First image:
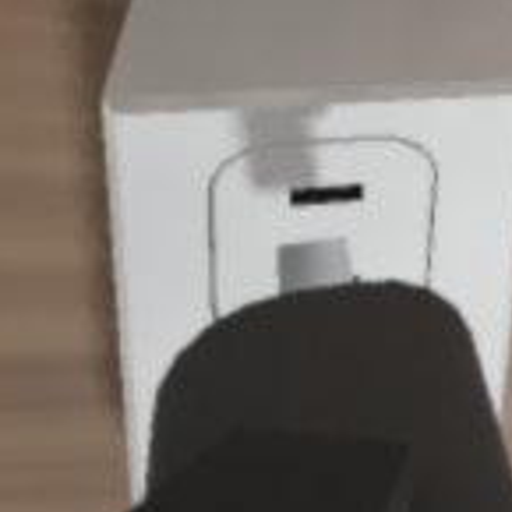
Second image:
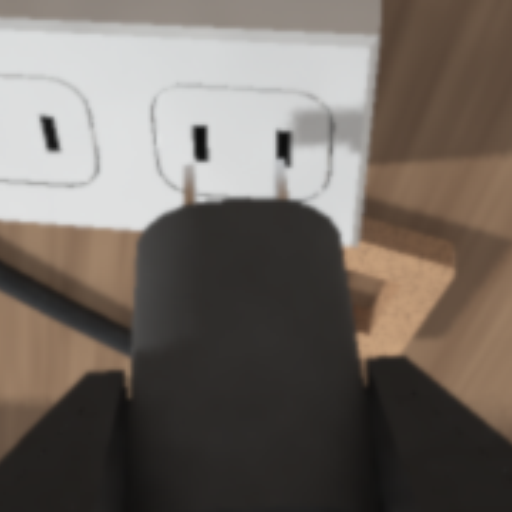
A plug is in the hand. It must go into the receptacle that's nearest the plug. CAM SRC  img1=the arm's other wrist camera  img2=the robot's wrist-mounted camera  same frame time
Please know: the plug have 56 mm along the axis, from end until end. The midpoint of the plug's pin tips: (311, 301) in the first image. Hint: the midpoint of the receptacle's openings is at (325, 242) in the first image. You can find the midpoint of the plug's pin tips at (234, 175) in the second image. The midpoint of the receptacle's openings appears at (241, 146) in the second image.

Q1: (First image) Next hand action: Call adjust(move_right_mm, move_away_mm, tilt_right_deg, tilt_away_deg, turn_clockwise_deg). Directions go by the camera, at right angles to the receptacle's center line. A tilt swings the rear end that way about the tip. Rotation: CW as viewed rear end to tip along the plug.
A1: adjust(1.2, 0.1, -4, 10, 0)
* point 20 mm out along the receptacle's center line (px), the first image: (322, 401)
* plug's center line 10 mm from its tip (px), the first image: (317, 369)
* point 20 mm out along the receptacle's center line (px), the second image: (222, 240)
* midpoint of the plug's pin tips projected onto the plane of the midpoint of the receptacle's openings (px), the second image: (242, 140)
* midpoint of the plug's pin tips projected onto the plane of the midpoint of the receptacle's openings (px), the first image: (313, 242)
